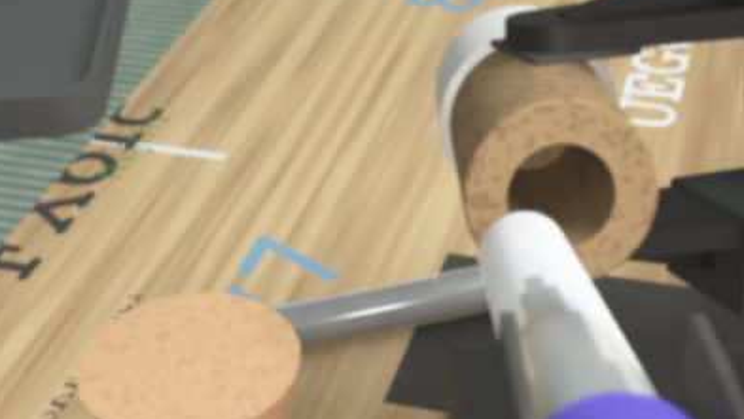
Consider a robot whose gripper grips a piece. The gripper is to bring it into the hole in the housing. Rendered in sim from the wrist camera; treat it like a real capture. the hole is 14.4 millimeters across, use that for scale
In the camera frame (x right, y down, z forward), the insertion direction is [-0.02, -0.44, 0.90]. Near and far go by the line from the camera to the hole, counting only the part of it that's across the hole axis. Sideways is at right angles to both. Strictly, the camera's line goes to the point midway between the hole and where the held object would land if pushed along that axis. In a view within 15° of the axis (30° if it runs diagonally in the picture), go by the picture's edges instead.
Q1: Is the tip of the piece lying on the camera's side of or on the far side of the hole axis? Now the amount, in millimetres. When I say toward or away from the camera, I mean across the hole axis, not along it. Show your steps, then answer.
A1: Tip at (522,254), hole at (561,197)
Gap along the axis ≈ 2.9 mm
Pushed straight in, it lands at (520,247)
Its miss has a component of 33.1 px away from the camera
Scale that way ≈ 7.18 px/mm
Offset = 33.1 / 7.18 = 4.6 mm
Answer: 4.6 mm to the far side
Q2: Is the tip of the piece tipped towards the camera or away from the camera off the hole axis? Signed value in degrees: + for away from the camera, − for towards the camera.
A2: 7
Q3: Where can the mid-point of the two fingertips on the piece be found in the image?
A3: (592,402)
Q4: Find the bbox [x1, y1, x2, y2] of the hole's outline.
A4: [507, 143, 615, 249]
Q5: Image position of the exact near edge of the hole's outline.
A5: (544,146)
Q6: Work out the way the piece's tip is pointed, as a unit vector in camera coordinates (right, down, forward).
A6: [-0.01, -0.33, 0.94]
